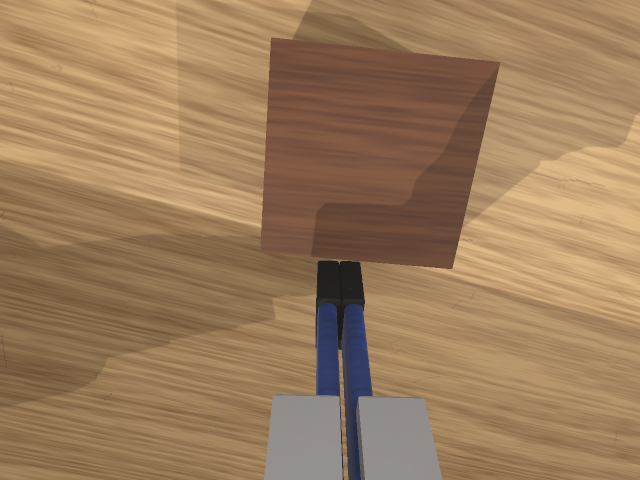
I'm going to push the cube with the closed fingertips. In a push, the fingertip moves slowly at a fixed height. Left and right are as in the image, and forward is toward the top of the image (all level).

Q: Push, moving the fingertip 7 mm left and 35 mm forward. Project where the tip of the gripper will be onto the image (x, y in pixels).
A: (318, 196)

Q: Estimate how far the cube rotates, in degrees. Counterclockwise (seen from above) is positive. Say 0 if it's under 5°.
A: -11

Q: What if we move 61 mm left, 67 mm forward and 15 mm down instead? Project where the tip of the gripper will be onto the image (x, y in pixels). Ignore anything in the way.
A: (165, 96)

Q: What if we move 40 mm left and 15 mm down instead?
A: (237, 269)
